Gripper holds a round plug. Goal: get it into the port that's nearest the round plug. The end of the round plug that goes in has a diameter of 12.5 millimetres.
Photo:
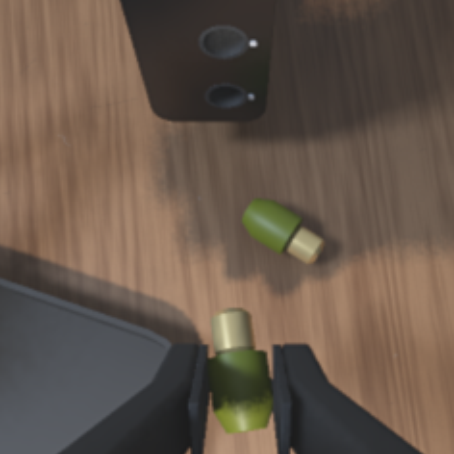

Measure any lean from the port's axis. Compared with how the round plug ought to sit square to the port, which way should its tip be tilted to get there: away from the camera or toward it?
Toward it
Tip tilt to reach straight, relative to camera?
4° toward the camera.
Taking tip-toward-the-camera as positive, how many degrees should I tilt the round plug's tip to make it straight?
4 degrees
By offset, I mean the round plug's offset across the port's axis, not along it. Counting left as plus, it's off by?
-2 mm
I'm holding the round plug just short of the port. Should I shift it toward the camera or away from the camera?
I should shift it toward the camera.
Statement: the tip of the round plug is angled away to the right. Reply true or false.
false
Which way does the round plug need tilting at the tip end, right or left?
Right
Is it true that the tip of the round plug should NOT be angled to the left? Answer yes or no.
yes
